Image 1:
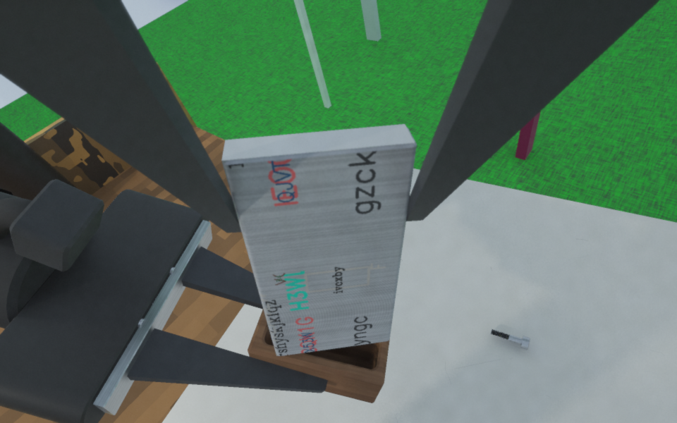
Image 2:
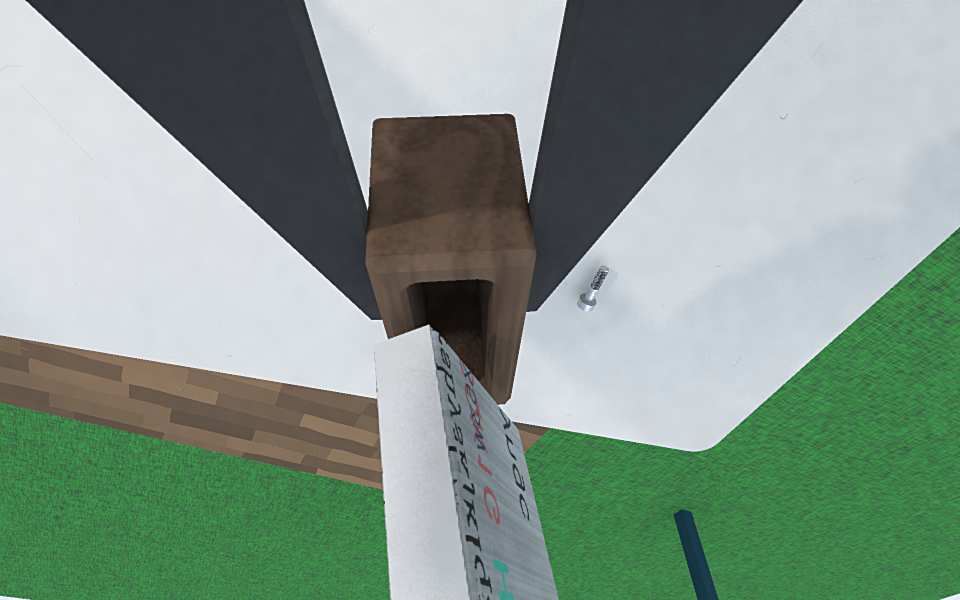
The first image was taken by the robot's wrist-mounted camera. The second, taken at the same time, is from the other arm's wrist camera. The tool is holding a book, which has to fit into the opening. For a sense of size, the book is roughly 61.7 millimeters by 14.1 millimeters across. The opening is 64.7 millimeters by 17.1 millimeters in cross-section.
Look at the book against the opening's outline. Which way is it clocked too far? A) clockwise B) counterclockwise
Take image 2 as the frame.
B
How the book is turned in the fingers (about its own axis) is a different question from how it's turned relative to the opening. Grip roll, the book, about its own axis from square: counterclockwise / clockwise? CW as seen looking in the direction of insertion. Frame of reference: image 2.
Counterclockwise
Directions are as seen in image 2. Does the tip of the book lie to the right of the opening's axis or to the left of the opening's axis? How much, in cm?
Right, 0.03 cm
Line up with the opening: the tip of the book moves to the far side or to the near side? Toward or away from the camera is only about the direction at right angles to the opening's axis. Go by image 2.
Near side
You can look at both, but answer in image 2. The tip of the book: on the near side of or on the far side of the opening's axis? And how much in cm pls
Far side, 0.57 cm
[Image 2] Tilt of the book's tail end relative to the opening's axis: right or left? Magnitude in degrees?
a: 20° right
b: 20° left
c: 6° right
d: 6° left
c
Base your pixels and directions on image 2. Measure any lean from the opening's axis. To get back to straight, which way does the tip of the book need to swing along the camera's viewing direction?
Toward the camera
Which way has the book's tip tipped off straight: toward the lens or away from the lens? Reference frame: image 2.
Away from the lens, by 6°.
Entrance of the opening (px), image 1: (322, 341)
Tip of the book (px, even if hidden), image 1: (332, 337)
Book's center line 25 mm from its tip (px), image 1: (331, 312)
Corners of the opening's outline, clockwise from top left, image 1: (272, 314), (380, 339), (376, 370), (262, 342)
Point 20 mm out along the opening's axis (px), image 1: (323, 326)
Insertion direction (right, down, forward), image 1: [-0.06, 0.65, 0.76]
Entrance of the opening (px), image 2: (454, 356)
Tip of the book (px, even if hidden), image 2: (457, 394)
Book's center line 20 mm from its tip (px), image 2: (471, 474)
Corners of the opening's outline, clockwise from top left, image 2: (404, 286), (494, 282), (486, 401), (428, 405)
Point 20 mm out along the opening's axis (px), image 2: (458, 438)
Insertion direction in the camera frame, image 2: [-0.07, -0.85, 0.52]
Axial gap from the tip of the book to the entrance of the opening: 0.75 cm
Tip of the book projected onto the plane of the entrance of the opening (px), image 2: (456, 366)
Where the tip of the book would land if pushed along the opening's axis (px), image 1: (332, 342)
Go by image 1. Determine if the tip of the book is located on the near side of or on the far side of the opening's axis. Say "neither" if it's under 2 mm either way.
neither
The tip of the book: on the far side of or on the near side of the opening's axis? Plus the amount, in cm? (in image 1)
Near side, 0.04 cm
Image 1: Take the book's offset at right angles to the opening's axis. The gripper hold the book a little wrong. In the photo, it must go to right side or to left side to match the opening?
Left side
